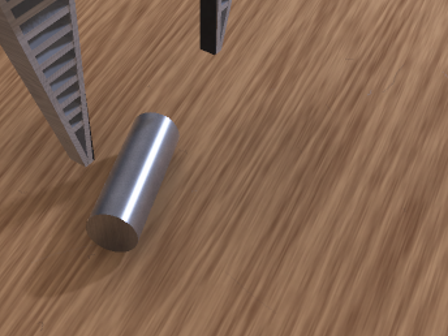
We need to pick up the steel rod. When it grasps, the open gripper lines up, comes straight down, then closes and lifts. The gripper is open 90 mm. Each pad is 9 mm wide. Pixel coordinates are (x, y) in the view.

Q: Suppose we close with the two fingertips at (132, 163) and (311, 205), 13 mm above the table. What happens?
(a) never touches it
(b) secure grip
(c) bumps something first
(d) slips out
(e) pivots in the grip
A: c
